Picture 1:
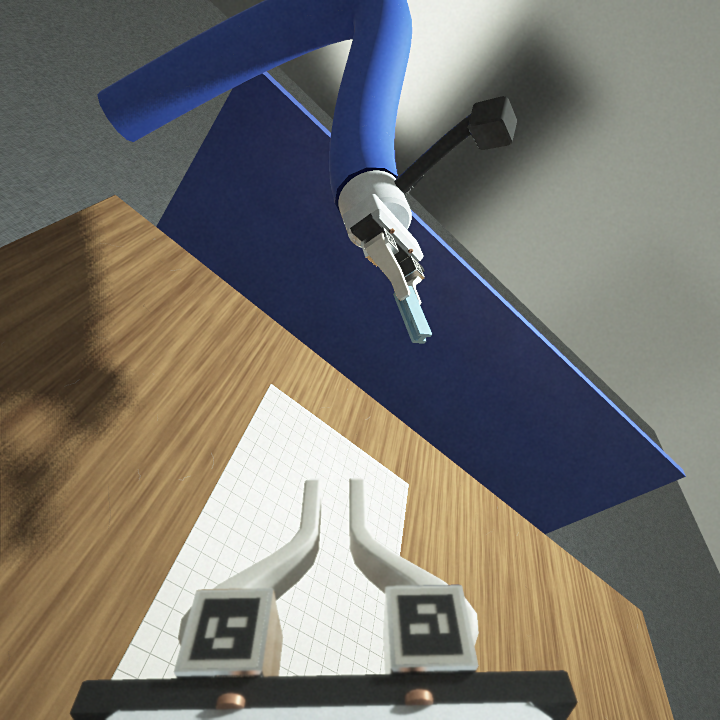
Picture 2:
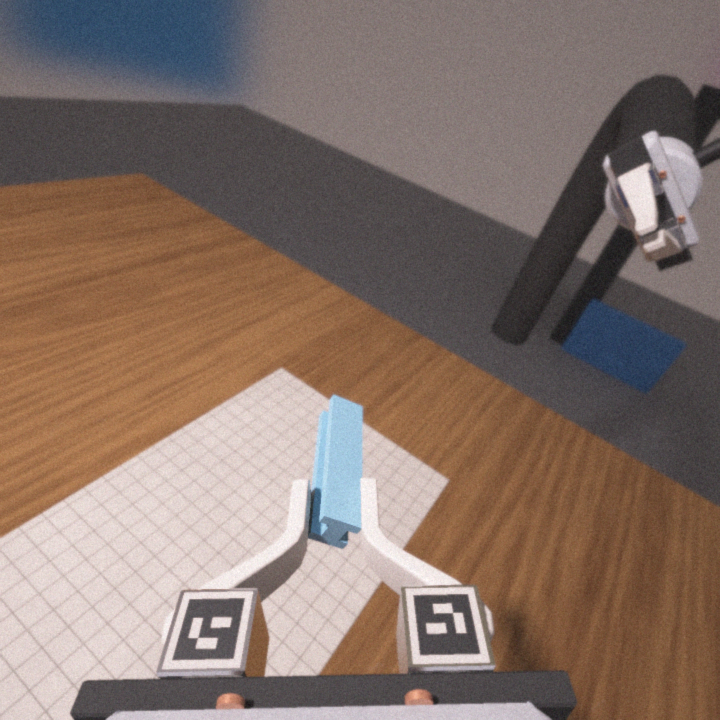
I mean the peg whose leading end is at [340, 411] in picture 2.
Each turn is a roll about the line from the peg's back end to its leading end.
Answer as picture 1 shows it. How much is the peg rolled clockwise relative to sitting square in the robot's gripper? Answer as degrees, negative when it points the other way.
-28.7

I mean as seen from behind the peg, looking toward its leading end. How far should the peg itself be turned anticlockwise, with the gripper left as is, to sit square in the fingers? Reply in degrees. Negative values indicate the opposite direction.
28.7

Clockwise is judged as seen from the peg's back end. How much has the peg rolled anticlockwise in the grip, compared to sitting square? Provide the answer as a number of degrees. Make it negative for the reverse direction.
-28.7

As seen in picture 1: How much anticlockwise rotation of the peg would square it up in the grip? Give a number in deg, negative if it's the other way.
-28.7

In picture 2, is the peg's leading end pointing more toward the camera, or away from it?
Away
